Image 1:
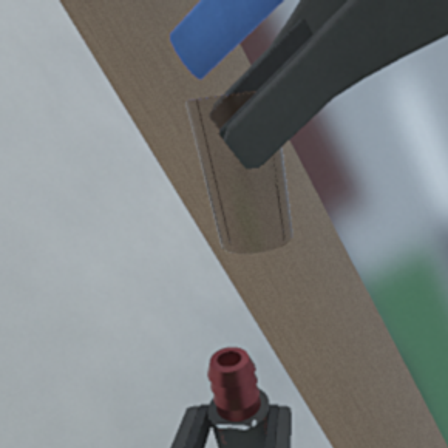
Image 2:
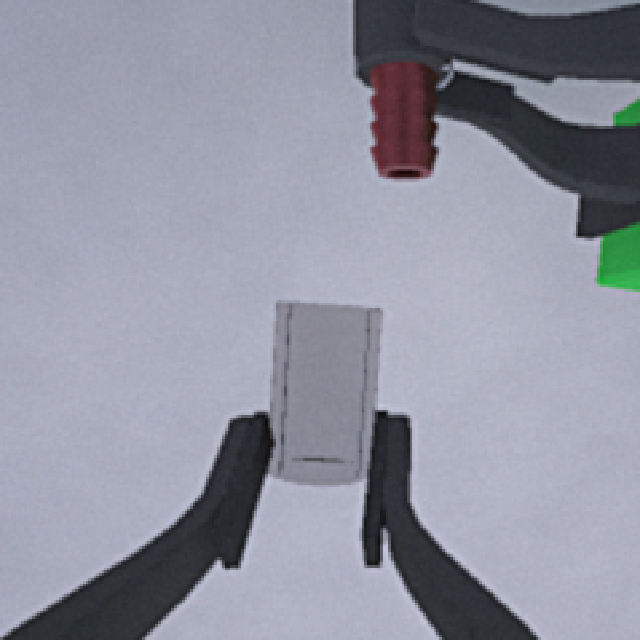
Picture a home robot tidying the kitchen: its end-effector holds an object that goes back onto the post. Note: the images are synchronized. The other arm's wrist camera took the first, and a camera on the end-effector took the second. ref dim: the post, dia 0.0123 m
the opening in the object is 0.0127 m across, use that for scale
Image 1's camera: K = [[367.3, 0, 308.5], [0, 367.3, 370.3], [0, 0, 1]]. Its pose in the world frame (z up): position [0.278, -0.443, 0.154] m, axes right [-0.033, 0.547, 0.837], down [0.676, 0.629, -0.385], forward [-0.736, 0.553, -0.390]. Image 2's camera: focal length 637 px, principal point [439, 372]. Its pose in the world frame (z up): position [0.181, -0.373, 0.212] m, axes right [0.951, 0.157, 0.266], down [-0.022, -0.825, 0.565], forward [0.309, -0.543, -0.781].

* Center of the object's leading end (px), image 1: [257, 240]
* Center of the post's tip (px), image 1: [229, 358]
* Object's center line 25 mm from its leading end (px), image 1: [232, 107]
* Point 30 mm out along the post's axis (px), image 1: [204, 238]
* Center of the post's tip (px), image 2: [405, 173]
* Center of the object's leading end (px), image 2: [330, 304]
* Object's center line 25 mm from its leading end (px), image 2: [320, 459]
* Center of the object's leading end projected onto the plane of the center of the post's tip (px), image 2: [327, 154]
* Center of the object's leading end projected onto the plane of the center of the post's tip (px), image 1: [266, 324]
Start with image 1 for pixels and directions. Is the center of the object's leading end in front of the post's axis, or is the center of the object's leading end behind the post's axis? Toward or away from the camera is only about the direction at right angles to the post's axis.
Behind
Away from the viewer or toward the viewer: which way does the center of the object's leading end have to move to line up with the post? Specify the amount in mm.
Toward, 12 mm
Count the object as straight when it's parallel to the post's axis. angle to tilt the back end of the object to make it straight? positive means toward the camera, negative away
+5°
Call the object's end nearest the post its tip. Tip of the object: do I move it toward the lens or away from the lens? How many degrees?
Away from the lens, 5°
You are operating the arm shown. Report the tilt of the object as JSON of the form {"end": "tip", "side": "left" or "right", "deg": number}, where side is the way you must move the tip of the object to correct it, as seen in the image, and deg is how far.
{"end": "tip", "side": "left", "deg": 4}
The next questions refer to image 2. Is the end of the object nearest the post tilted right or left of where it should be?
right
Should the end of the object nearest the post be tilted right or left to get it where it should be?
left
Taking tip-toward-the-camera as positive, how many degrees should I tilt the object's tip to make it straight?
-4 degrees
